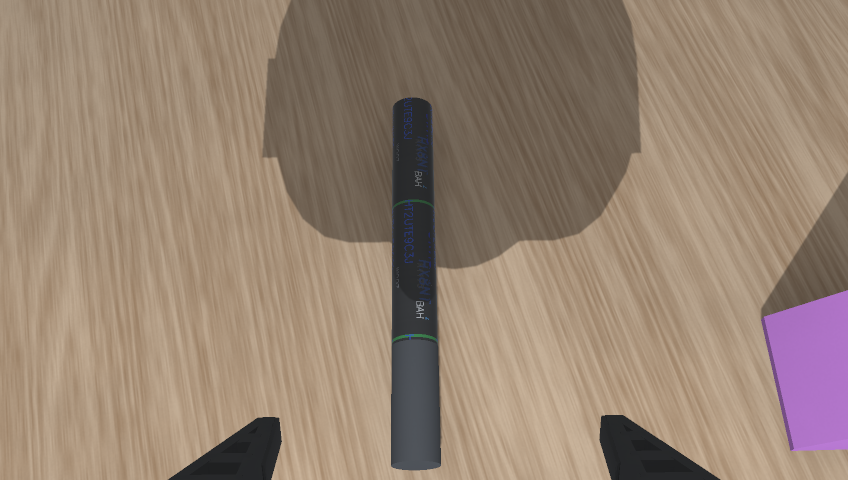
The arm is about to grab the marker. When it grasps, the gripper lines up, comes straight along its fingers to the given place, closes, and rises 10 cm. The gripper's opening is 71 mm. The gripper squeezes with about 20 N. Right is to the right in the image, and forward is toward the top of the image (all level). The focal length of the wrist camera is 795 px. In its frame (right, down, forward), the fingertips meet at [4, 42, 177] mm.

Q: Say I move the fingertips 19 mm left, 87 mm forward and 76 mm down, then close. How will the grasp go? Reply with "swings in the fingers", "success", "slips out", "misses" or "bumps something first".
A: slips out
